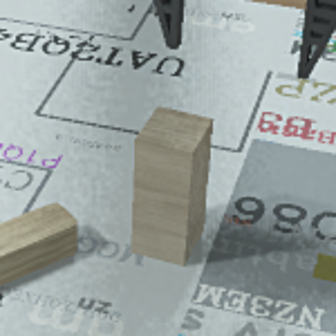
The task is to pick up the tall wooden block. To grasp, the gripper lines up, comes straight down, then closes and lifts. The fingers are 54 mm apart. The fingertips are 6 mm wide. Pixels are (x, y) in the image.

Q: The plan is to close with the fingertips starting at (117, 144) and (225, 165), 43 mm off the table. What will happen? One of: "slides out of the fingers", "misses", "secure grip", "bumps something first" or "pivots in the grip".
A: secure grip
